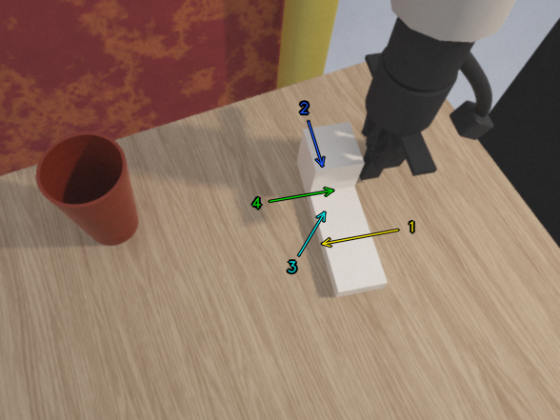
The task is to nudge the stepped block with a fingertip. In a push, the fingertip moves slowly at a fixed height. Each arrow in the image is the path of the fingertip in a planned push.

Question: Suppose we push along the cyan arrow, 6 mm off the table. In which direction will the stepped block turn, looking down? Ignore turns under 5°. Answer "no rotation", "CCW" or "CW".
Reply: CCW
